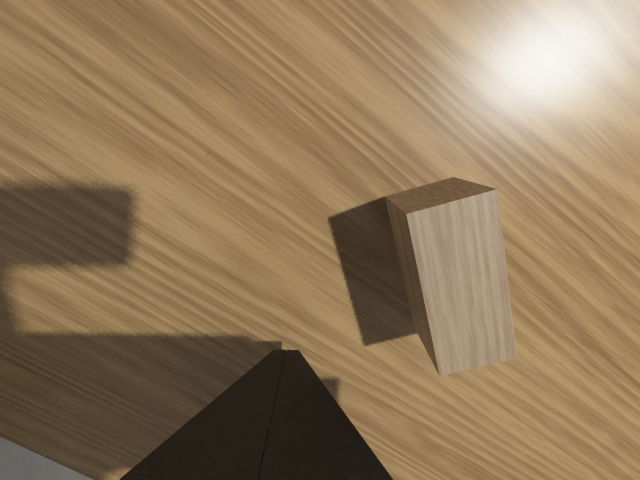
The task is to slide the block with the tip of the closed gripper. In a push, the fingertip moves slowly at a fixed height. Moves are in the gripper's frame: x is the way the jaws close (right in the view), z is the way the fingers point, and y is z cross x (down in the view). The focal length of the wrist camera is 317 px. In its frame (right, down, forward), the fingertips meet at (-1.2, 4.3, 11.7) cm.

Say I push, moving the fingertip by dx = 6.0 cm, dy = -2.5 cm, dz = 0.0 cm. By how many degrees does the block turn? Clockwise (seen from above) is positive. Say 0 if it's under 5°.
-47
